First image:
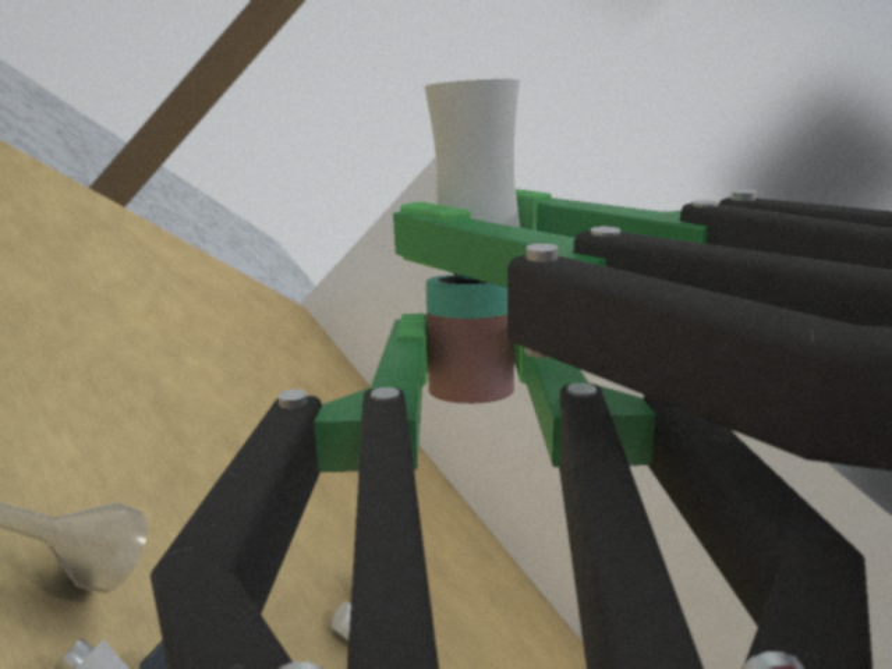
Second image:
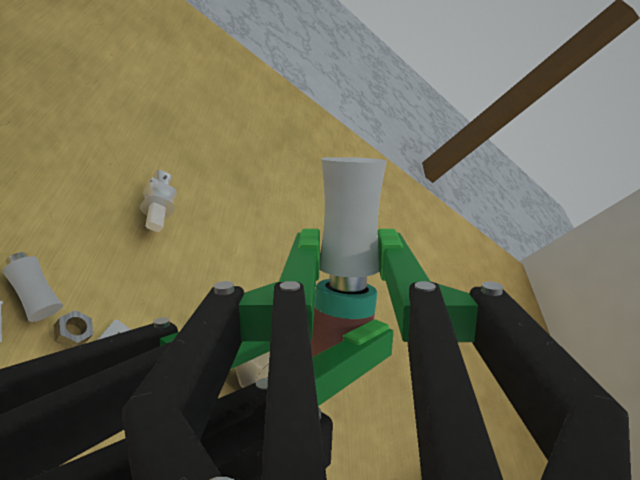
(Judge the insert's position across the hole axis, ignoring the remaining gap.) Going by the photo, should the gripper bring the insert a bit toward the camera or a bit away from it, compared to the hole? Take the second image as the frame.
A bit away from the camera, 3 mm.

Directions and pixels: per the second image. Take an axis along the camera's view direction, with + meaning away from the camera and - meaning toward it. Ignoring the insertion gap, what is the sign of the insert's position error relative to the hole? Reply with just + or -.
-

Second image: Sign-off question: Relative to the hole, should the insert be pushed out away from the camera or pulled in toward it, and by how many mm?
Out away from the camera, 3 mm

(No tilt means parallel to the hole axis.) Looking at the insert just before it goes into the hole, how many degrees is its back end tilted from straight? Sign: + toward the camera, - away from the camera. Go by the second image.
+2°

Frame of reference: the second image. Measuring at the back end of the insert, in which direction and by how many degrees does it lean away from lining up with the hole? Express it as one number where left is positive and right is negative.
+4°

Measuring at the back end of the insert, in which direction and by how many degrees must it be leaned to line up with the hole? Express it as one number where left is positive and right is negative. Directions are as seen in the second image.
-4°
